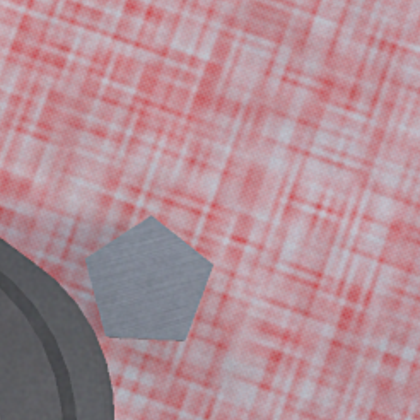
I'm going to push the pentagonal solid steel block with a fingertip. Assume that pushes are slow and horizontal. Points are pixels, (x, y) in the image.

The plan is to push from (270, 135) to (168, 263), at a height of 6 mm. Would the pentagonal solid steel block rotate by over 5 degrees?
No
